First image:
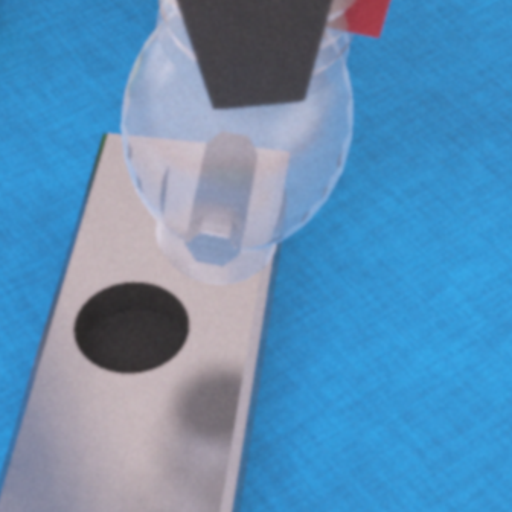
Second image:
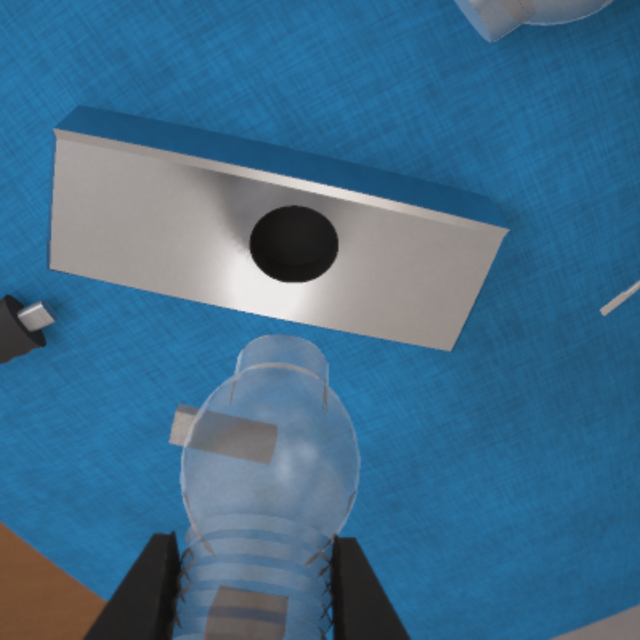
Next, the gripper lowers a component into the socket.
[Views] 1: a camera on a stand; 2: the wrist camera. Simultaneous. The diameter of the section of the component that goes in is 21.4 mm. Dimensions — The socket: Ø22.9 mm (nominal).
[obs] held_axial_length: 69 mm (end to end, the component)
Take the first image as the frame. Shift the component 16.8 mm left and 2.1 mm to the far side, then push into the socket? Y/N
No. Tilt the component's tail end 7° left and 4° to the far side, pivoting on its tip. Then make that move, and push it straight in.
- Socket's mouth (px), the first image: [131, 326]
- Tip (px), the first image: [215, 237]
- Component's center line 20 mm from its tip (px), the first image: [229, 161]
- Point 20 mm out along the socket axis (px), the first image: [123, 259]
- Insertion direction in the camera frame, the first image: [0.00, 0.60, 0.80]
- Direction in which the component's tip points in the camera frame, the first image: [-0.13, 0.55, 0.82]
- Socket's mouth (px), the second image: [294, 245]
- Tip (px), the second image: [283, 364]
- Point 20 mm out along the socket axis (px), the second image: [293, 289]
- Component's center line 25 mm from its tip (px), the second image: [272, 452]
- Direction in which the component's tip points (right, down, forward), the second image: [0.11, -0.60, 0.80]
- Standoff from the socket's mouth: 26.7 mm
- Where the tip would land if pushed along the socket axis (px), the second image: [285, 300]
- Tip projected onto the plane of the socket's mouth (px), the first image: [217, 328]
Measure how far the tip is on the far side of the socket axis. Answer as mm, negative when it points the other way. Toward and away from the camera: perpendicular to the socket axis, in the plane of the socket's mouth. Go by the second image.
16.8
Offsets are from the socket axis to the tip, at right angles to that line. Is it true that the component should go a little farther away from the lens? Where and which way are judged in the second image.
No
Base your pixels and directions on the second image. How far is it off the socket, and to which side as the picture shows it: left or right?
1.8 mm to the left
